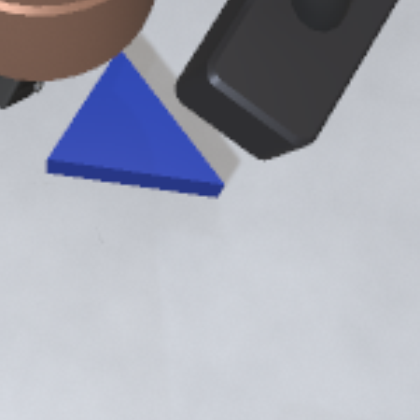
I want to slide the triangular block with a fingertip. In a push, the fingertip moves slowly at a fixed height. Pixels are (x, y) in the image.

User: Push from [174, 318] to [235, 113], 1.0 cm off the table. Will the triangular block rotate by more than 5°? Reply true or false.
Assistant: true
